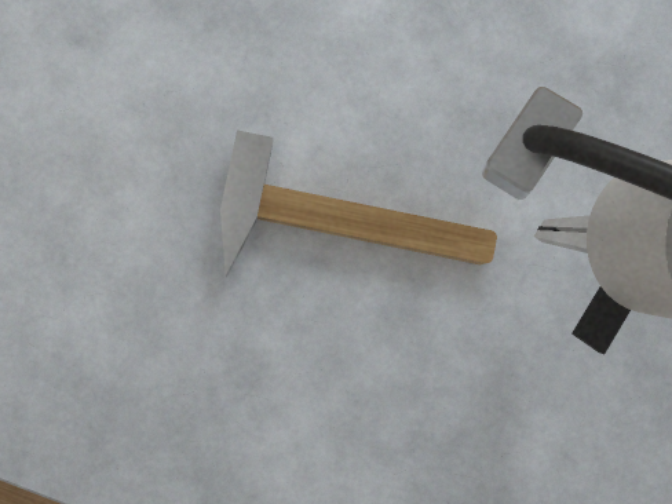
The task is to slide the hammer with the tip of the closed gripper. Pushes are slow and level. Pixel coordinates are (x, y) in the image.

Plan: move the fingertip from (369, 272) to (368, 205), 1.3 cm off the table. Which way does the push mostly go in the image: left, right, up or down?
up

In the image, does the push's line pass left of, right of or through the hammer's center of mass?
Right of it

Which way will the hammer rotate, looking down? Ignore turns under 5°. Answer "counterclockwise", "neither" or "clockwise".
counterclockwise
